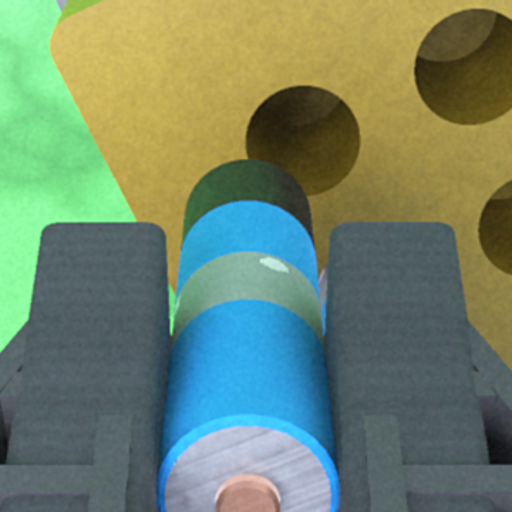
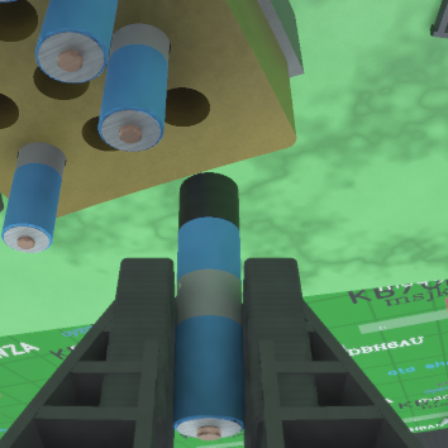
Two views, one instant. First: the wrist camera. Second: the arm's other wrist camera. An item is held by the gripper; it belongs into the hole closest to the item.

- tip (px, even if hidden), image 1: (247, 218)
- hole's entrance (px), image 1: (302, 141)
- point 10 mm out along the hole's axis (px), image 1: (306, 177)
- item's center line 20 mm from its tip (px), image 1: (247, 320)
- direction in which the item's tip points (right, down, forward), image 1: [0.00, -0.48, 0.88]
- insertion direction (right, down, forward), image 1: [0.00, -0.48, 0.88]
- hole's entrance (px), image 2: (182, 107)
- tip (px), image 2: (209, 189)
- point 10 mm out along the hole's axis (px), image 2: (181, 144)
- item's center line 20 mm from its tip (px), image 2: (209, 286)
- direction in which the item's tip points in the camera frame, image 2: [0.00, -0.90, 0.43]
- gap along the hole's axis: 20.9 mm
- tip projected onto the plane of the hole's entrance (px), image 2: (209, 108)
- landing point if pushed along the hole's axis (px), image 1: (247, 138)

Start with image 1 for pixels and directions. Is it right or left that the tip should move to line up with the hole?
right
